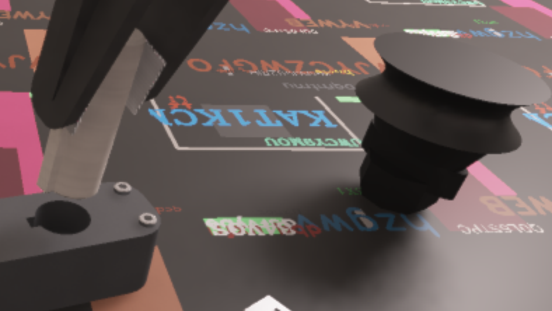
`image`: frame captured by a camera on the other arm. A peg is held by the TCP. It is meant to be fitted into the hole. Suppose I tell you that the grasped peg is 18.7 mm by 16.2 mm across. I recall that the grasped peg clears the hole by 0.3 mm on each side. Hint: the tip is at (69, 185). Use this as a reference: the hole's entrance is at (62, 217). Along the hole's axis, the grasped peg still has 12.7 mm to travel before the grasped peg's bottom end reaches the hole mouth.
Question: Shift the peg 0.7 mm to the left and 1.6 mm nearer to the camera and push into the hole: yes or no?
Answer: No. That move goes the wrong way. Tilt the peg's back end 8° to the left and 4° nearer to the camera, pivoting on its tip. Roll it 16° clockwise, as seen from its back end. Move the peg 0.7 mm to the left and 1.6 mm further from the camera. Then push it straight in.
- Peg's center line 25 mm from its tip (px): (92, 104)
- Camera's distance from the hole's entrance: 19.5 cm
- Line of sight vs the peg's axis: 60°
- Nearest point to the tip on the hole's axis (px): (67, 181)
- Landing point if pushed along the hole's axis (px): (64, 220)
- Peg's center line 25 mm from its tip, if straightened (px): (79, 105)
